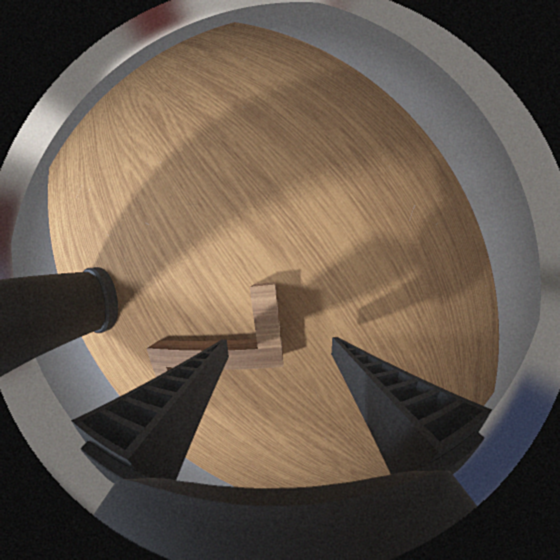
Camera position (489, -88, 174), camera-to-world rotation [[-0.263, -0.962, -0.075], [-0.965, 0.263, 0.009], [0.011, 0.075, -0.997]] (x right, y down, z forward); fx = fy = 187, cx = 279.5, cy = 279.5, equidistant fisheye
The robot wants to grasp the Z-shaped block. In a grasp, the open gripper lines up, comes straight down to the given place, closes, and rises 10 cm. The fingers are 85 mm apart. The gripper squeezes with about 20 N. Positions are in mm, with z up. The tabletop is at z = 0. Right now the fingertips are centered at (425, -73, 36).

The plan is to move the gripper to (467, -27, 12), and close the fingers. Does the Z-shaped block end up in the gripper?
No

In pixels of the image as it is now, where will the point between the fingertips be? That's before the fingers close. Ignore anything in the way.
(219, 307)

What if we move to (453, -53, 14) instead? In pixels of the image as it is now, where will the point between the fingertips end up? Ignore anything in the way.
(250, 316)
